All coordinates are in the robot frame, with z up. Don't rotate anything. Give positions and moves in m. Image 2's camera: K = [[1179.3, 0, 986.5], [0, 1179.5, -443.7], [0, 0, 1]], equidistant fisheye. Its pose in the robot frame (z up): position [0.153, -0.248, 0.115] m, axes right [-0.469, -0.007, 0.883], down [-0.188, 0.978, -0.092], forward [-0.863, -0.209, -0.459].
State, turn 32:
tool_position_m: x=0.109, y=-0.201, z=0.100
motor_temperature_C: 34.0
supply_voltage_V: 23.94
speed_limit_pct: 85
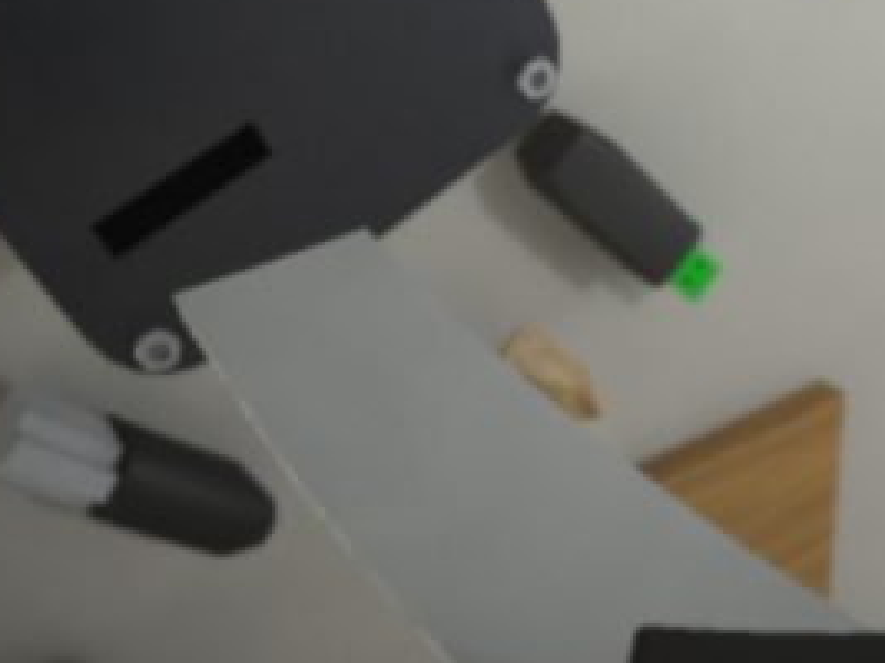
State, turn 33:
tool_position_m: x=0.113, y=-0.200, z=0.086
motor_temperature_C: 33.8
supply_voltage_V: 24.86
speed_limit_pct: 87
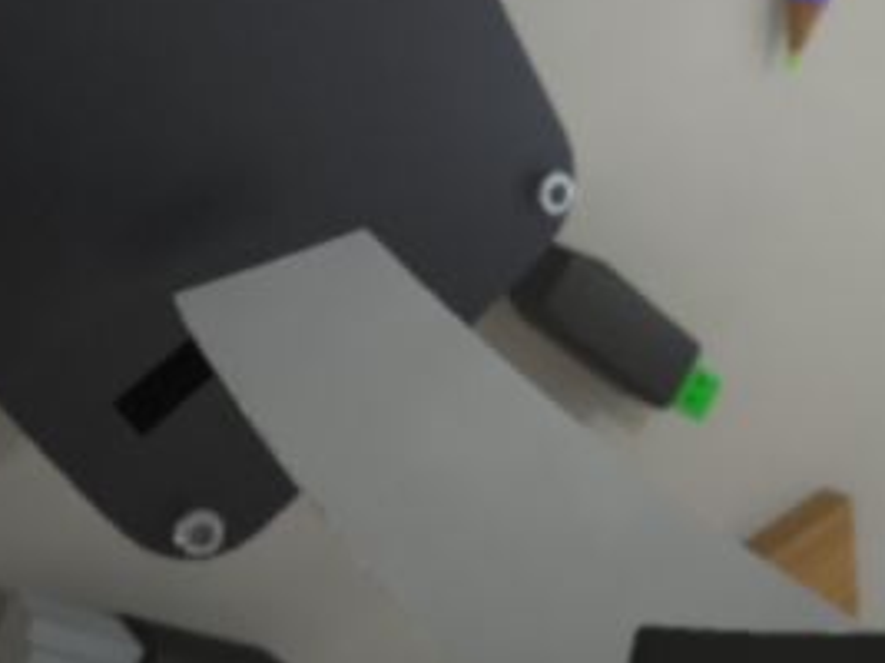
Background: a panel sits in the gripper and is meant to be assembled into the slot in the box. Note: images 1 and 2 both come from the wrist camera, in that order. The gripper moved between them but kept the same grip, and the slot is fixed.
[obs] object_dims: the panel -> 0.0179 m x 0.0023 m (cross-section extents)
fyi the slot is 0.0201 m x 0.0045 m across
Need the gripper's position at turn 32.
x=0.109, y=-0.201, z=0.100
